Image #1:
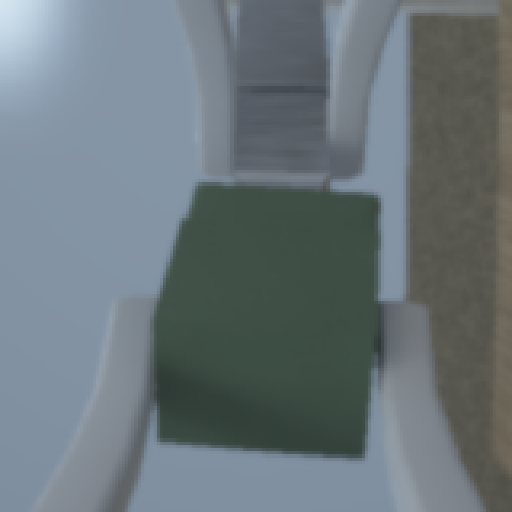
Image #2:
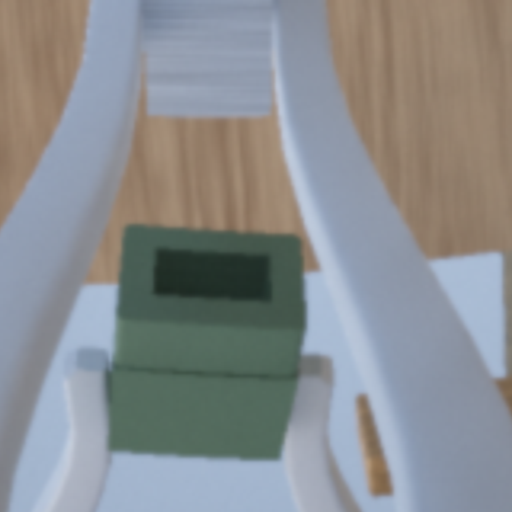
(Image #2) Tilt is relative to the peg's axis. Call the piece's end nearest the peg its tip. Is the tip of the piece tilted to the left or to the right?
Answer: The tip is tilted to the right.
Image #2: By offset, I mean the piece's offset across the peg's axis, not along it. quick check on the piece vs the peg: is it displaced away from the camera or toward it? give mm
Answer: toward the camera, 8.8 mm
